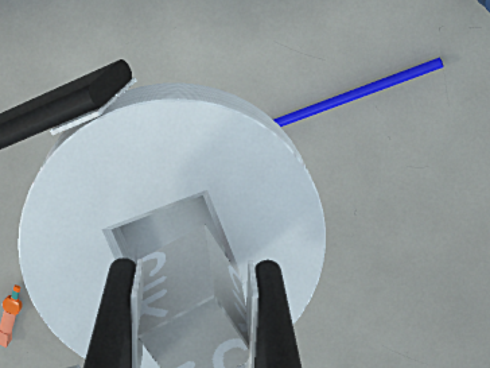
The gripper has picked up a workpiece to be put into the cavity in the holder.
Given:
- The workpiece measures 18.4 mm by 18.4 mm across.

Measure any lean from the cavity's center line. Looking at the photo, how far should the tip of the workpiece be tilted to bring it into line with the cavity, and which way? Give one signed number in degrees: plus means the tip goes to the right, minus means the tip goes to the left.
2°

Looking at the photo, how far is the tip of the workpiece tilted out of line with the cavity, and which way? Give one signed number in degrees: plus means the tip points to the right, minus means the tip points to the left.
-2°

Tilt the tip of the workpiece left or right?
Right

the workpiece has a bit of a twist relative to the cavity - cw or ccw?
ccw

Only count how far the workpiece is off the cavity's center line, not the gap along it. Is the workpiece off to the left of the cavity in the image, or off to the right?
It's off to the right.

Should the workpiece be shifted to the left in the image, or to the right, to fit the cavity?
It should be shifted to the left.

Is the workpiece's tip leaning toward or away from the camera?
It's leaning toward the camera.

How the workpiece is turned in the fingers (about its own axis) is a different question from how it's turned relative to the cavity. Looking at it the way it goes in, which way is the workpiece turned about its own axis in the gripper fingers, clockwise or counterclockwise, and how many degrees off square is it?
31° counterclockwise
